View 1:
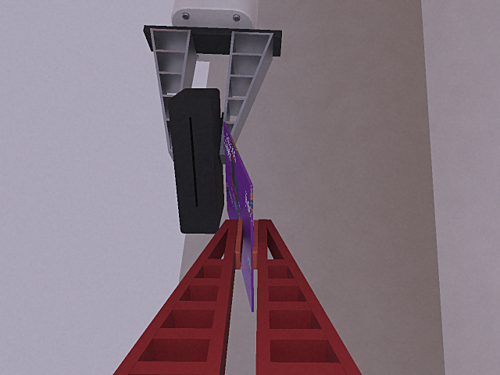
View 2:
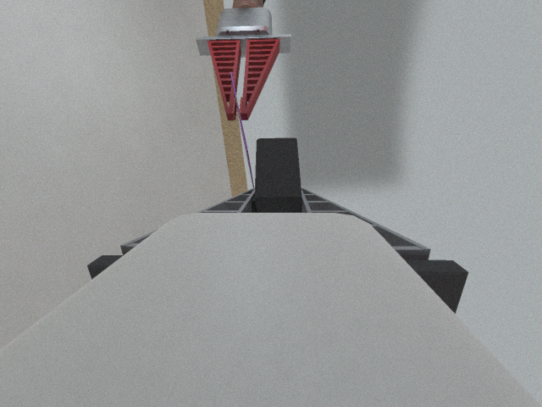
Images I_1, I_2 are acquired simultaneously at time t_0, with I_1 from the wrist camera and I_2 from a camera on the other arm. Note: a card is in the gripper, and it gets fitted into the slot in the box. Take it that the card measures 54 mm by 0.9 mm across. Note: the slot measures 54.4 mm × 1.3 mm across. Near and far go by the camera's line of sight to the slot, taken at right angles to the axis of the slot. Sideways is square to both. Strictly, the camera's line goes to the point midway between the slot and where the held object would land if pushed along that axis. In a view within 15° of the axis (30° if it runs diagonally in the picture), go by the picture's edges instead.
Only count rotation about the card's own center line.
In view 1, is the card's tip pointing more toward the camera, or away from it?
away
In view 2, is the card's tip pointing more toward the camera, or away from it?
toward
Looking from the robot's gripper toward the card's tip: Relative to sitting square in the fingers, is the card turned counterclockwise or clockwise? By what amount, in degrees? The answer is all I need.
0°
